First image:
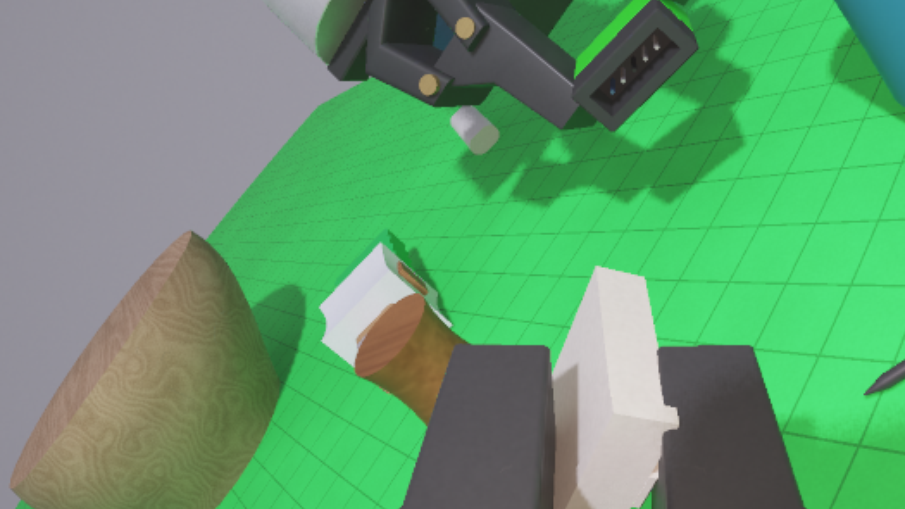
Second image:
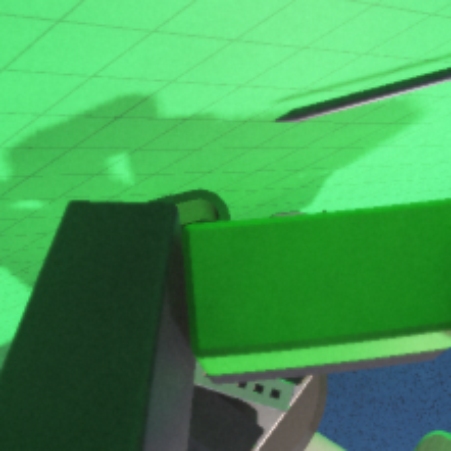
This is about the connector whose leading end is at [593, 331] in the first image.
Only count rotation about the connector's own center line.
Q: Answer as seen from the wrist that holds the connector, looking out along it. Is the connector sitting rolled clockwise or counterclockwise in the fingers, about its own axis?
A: clockwise

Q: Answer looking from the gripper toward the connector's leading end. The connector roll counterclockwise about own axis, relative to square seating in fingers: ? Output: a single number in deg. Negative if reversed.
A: -19
